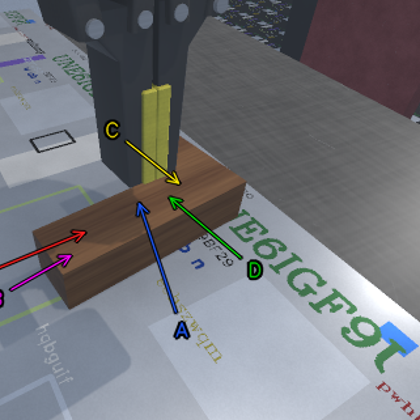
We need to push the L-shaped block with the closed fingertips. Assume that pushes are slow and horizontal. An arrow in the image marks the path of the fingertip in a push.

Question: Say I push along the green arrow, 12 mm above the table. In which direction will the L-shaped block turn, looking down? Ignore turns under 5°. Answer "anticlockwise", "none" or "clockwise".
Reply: anticlockwise
